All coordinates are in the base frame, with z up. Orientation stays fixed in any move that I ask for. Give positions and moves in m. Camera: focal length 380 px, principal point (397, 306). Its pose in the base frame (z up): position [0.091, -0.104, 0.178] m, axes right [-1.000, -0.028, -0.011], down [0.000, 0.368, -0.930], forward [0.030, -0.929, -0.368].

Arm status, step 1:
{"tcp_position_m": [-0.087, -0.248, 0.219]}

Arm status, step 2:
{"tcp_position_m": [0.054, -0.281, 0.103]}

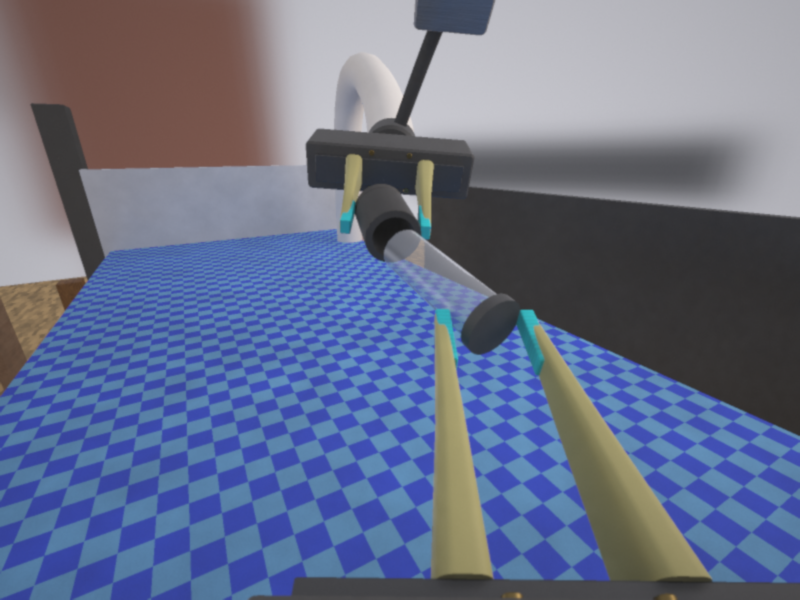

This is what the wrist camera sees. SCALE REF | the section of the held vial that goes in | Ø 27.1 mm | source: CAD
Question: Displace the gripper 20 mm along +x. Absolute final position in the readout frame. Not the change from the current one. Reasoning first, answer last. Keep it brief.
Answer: Now at [0.054, -0.281, 0.103]
Move by [0.020, 0.000, 0.000]
x: 0.054 + 0.020 = 0.074
y: -0.281 + 0.000 = -0.281
z: 0.103 + 0.000 = 0.103
=> [0.074, -0.281, 0.103]
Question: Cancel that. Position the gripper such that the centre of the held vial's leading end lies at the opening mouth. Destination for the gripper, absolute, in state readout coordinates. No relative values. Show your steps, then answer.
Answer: Now at [0.054, -0.281, 0.103]
Move by [0.006, -0.012, 0.005]
x: 0.054 + 0.006 = 0.060
y: -0.281 - 0.012 = -0.293
z: 0.103 + 0.005 = 0.108
=> [0.060, -0.293, 0.108]
